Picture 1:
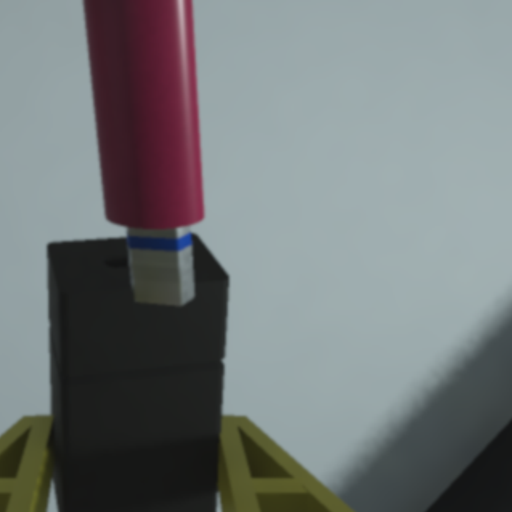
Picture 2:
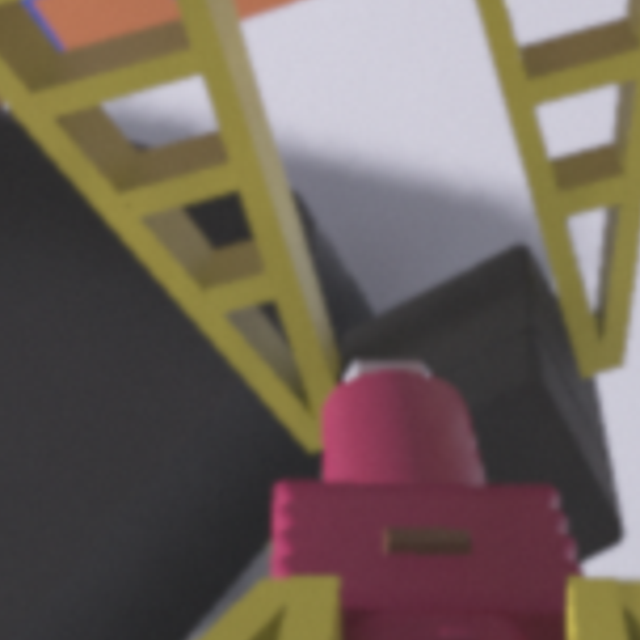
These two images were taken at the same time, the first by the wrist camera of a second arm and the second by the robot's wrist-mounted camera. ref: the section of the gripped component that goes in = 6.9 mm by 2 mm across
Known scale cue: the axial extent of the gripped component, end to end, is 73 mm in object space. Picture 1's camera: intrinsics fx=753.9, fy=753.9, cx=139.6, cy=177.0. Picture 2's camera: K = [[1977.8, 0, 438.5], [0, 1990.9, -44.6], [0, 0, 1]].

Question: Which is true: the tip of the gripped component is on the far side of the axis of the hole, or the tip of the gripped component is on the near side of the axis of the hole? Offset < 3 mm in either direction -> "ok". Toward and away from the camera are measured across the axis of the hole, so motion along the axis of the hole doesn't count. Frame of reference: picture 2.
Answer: near side

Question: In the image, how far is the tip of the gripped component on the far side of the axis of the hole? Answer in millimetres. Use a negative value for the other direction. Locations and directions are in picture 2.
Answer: -11

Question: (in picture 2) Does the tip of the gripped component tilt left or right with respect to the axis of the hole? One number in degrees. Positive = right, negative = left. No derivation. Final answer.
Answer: -4.6

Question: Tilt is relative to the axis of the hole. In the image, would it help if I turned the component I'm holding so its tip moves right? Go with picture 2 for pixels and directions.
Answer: Yes

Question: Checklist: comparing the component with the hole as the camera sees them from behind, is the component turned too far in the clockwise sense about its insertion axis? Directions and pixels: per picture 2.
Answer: Yes

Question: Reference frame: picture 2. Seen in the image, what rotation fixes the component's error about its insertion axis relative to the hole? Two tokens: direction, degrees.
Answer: anticlockwise 30.8

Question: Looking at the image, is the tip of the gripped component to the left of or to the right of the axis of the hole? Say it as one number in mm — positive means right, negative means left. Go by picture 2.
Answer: -7

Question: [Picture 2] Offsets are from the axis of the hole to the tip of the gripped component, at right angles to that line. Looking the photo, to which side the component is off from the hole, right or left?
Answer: Left

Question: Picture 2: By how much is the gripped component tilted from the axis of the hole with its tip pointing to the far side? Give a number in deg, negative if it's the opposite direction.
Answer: 3.2

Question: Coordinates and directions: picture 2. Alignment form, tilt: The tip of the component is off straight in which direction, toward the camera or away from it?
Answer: The tip is off straight by 3.2° away from the camera.
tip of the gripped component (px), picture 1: (160, 299)
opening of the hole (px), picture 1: (134, 259)
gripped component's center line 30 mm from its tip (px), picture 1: (137, 6)
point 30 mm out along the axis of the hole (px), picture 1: (137, 6)
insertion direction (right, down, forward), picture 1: [-0.01, 0.95, 0.30]
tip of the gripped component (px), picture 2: (388, 374)
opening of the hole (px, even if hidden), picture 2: (471, 515)
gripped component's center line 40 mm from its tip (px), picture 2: (421, 596)
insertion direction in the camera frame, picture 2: [0.01, -0.15, 0.99]
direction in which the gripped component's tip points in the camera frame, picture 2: [-0.07, -0.10, 0.99]
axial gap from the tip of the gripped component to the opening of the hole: 1 mm
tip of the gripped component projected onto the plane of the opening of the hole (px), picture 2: (389, 368)
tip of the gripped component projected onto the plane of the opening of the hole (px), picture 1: (160, 310)

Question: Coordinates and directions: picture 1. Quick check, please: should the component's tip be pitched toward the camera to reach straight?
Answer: Yes

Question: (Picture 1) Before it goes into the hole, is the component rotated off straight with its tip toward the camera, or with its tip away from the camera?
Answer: It's rotated with its tip away from the camera.
